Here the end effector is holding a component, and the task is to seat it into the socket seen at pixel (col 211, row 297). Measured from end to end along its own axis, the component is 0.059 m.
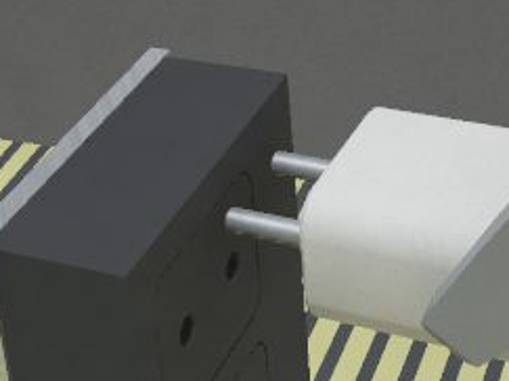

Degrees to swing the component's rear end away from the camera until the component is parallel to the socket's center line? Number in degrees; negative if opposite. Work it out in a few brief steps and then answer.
Leading end at [252, 189]
30 mm back along its center line: [415, 222]
If it were straight, that would be at [416, 219]
The difference has a component of 1.4 px towards the camera
At about 1.64 px/mm, that's 1.4 / 1.64 = 0.9 mm
Its rear end leans asin(0.9 / 30) = 2° that way, so its leading end points away from the camera
Answer: 2
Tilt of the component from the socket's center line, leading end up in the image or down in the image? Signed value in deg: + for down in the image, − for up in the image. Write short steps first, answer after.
Leading end at [252, 189]
30 mm back along its center line: [415, 222]
If it were straight, that would be at [416, 219]
The difference has a component of 3.2 px down in the image
At about 6.02 px/mm, that's 3.2 / 6.02 = 0.5 mm
Its rear end leans asin(0.5 / 30) = 1° that way, so its leading end points up in the image
Answer: -1
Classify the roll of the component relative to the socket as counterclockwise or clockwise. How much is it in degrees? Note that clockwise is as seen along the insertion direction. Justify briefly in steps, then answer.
Across its leading end, its midline runs from [251, 179] to [253, 199]
Matched to the socket, that would run from [251, 179] to [253, 199]
So it's rolled about 0°
Answer: 0 degrees
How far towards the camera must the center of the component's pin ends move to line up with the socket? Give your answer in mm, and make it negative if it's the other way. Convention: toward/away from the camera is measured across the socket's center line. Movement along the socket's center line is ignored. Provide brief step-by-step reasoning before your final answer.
Leading end at [252, 189], socket at [211, 297]
Gap along the axis ≈ 2.3 mm
Pushed straight in, it lands at [240, 187]
Its miss has a component of 8.1 px away from the camera
Scale that way ≈ 2.16 px/mm
Offset = 8.1 / 2.16 = 3.7 mm
Answer: 3.7
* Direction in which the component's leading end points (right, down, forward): [-0.88, -0.12, 0.46]
